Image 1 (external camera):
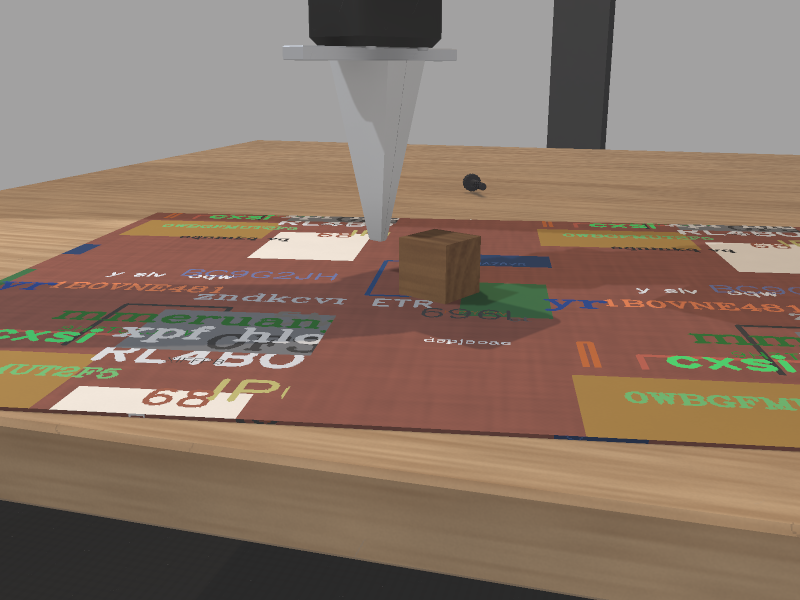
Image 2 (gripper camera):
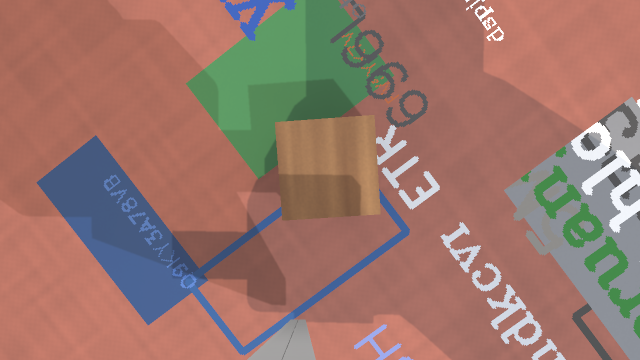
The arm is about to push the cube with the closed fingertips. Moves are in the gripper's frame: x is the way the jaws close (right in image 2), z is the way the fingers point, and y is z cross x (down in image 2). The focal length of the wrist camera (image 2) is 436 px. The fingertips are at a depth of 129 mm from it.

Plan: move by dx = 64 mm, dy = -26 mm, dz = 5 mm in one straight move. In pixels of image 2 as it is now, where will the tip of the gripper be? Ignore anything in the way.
(513, 244)

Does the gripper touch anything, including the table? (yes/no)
no
